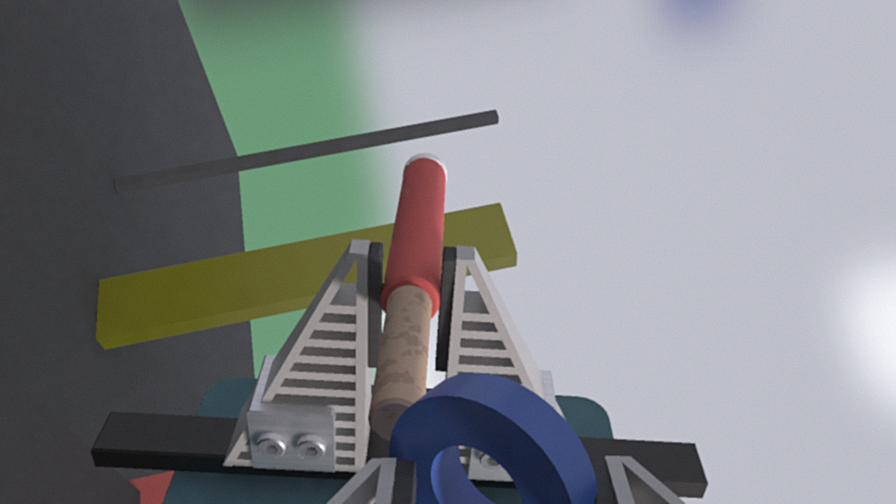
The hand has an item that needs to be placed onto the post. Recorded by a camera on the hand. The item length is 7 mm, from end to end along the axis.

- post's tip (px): (395, 422)
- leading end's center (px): (502, 465)
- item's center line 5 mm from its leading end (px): (482, 485)
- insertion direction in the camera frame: [0.02, -0.46, 0.89]
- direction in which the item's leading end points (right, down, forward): [0.55, -0.31, 0.77]
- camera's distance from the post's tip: 11.4 cm
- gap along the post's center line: 9.3 mm
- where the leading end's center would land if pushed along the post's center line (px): (499, 419)
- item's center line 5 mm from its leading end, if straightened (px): (503, 493)
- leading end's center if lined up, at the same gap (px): (390, 468)

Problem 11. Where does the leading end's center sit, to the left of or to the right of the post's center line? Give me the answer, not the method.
right

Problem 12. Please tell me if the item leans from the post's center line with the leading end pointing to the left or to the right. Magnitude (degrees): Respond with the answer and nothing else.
32° right

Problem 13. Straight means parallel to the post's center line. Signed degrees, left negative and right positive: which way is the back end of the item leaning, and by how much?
-32°

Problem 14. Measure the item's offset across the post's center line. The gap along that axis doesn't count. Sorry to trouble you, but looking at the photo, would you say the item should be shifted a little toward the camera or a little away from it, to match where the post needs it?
away

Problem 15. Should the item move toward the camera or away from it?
away

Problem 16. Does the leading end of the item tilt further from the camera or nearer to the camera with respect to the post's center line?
further

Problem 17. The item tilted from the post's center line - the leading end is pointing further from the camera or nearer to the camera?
further
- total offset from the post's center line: 15.0 mm
